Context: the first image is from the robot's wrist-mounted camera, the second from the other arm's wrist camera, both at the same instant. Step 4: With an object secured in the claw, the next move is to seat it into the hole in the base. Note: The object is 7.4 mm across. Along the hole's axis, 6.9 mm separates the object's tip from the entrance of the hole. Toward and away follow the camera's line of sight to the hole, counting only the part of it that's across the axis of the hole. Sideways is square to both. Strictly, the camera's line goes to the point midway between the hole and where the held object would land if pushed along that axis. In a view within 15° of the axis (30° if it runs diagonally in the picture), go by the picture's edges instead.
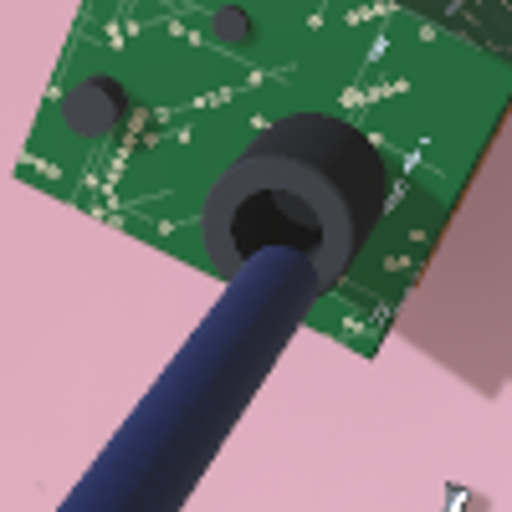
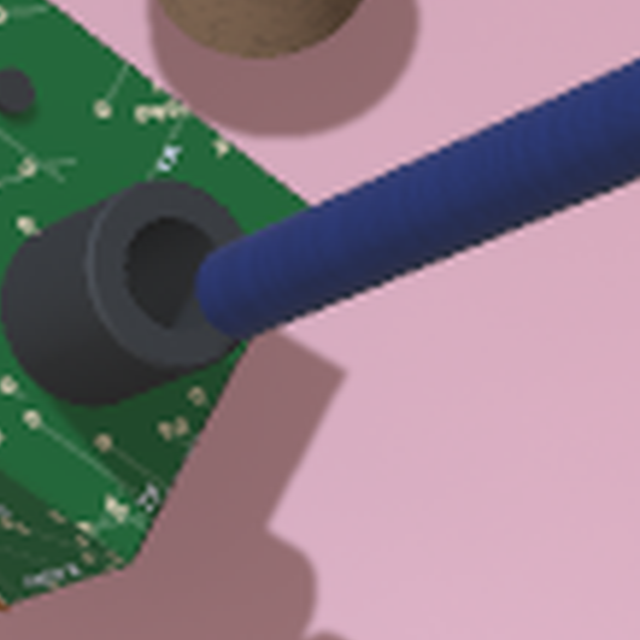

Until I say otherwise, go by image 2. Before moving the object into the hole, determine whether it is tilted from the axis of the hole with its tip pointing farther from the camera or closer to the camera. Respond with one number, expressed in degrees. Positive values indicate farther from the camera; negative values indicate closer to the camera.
-0.3
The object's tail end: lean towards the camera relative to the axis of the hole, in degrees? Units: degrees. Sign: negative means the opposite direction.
-0.3
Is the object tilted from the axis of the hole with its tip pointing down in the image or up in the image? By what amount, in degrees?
down, 0.2 degrees
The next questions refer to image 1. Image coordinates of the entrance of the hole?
[276, 232]
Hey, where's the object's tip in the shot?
[280, 282]
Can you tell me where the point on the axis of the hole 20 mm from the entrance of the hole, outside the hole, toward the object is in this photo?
[220, 306]
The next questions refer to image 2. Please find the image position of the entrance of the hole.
[175, 274]
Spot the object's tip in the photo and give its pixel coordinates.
[238, 292]
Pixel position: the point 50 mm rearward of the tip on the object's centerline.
[590, 140]
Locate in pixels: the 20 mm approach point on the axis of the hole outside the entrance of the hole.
[299, 219]
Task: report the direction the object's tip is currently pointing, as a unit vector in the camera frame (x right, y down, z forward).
[-0.54, 0.06, 0.84]
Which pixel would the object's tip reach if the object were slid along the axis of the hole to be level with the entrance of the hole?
[196, 309]
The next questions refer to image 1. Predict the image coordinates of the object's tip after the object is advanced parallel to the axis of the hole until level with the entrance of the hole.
[298, 258]
